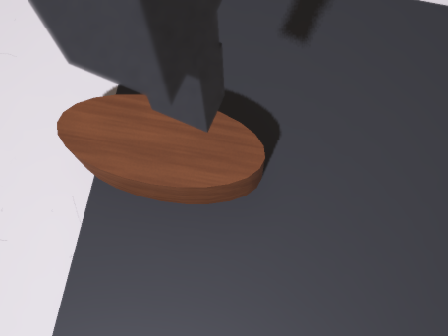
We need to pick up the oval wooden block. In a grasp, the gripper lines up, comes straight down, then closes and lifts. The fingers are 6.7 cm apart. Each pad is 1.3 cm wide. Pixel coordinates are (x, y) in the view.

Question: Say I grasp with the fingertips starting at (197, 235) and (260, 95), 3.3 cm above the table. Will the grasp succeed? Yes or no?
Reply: Yes
